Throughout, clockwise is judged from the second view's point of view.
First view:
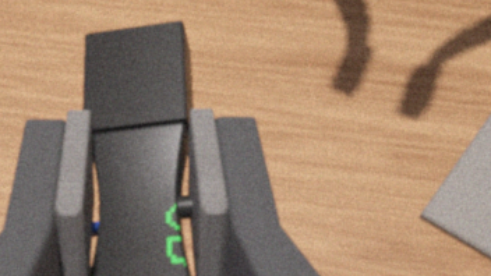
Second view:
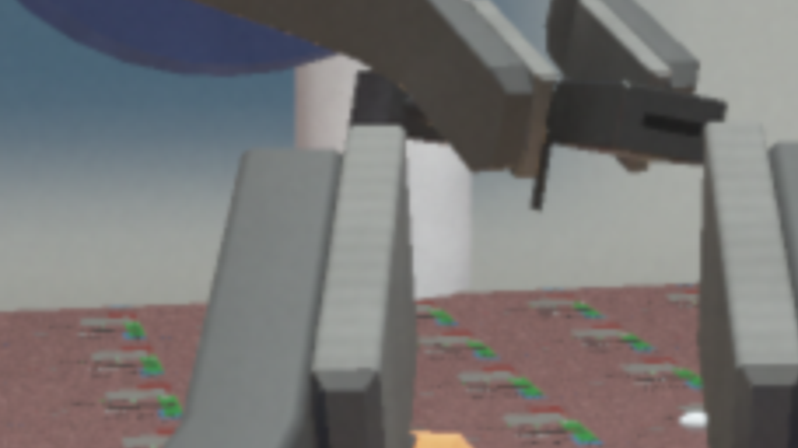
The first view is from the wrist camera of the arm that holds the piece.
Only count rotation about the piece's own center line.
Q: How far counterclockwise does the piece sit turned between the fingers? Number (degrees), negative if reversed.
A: -11
